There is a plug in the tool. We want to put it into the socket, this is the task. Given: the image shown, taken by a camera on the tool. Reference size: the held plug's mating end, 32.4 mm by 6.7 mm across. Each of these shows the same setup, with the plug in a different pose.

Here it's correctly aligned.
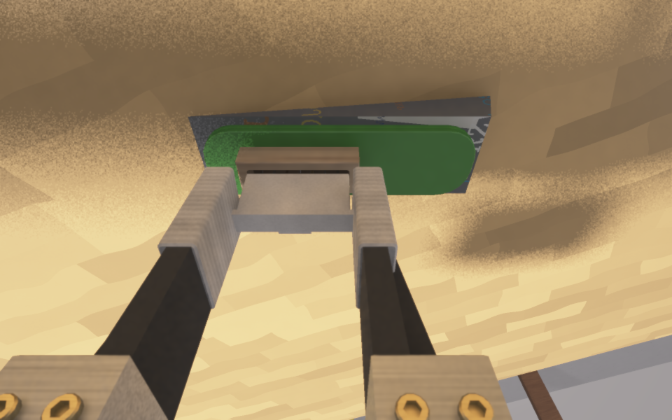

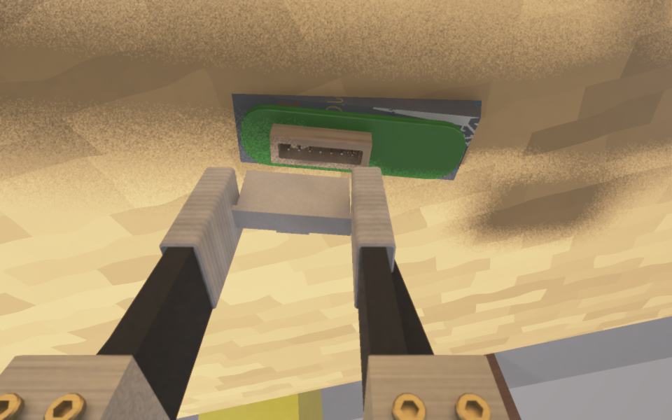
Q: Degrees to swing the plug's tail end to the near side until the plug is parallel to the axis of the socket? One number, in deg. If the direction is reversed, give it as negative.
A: -2
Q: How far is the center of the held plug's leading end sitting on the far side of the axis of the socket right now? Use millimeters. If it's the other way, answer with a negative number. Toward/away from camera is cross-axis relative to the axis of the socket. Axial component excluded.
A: -8.1
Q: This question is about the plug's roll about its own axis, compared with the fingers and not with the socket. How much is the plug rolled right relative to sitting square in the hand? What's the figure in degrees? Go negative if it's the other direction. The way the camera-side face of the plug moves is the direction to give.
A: 6
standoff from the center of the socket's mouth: 26.2 mm

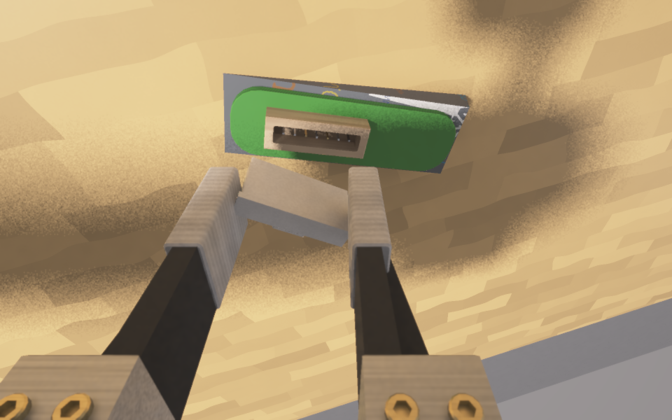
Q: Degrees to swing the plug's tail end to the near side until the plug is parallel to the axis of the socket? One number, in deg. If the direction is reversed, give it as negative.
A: 4
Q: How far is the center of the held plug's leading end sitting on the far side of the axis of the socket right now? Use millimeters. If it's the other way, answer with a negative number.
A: 0.4
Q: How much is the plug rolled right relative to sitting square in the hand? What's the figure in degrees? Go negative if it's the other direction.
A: 25
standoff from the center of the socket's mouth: 25.5 mm

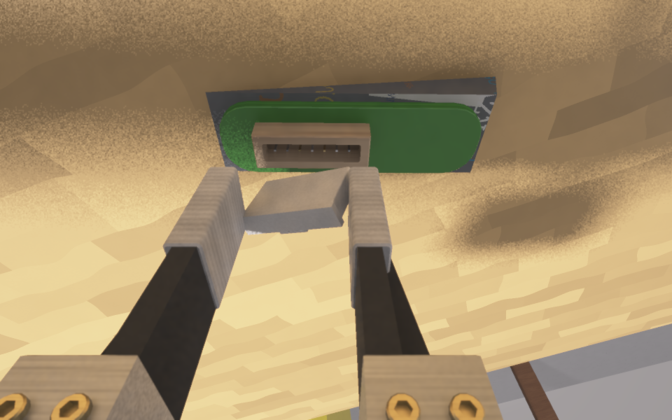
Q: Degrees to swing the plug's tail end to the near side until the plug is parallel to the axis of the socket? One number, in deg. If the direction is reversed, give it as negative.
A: 2
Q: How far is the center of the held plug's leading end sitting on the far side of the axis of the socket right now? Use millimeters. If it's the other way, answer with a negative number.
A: 3.3
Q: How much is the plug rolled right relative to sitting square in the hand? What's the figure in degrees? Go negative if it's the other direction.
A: -24
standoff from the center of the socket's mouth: 11.2 mm

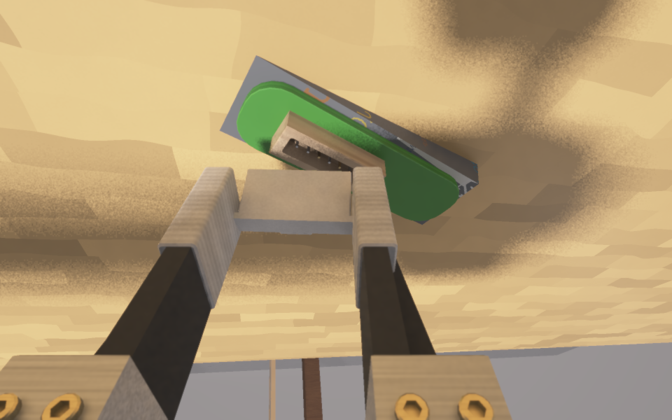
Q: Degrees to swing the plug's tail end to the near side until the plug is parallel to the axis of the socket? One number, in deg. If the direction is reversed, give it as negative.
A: 7
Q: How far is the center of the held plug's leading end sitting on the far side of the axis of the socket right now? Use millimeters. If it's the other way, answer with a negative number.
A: -2.4
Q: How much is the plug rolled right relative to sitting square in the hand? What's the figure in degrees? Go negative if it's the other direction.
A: 0
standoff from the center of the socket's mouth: 8.7 mm

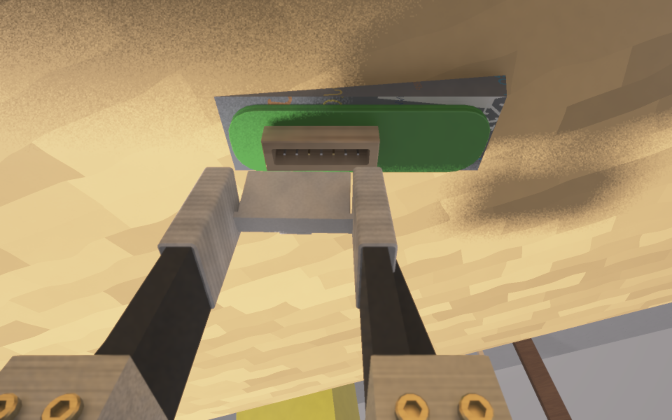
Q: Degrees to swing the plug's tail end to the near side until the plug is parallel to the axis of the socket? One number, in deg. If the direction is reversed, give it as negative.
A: 4
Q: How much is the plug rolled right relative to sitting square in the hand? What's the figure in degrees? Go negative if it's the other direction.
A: -1
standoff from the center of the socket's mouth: 10.6 mm

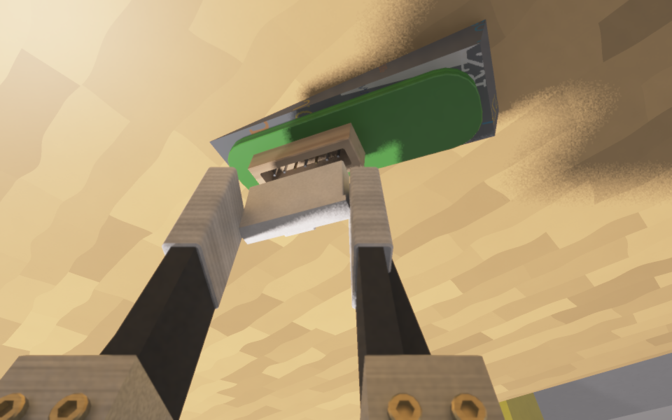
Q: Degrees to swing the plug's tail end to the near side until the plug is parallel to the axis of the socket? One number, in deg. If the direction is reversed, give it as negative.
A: -4
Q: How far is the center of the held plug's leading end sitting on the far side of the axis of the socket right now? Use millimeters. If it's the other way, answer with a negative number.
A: -2.3
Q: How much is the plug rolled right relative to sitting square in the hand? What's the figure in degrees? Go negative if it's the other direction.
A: -20
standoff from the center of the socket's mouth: 9.1 mm

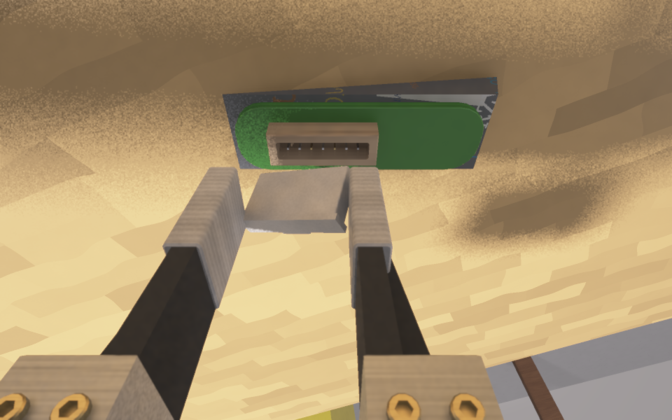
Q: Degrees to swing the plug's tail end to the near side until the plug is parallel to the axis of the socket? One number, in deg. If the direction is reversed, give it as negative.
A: 16
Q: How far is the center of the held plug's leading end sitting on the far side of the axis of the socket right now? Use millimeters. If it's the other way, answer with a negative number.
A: -2.1
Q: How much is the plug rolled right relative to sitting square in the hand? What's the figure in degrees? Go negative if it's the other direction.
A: -24
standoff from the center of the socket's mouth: 17.1 mm
